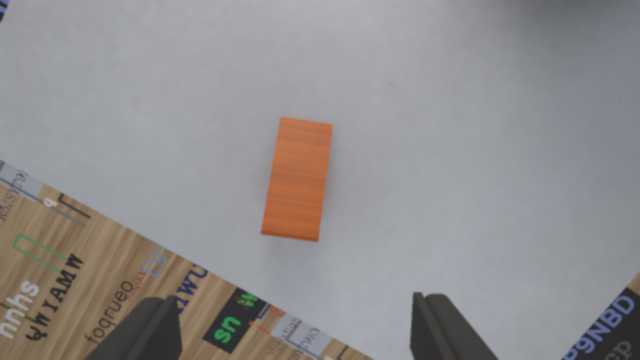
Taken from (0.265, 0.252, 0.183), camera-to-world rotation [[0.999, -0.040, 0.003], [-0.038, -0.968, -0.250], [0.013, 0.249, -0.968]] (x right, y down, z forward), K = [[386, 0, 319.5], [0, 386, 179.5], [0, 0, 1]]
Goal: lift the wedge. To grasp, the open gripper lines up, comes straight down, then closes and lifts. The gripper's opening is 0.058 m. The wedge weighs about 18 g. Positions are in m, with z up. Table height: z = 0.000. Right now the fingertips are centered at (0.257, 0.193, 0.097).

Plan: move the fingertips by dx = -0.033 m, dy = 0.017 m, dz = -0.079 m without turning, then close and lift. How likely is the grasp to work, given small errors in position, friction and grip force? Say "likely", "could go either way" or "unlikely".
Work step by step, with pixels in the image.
Open fingertips: (162, 182) and (294, 181)
Their height above the table: 0.018 m
Way in: a finger hits the wedge at (295, 201).
Answer: unlikely
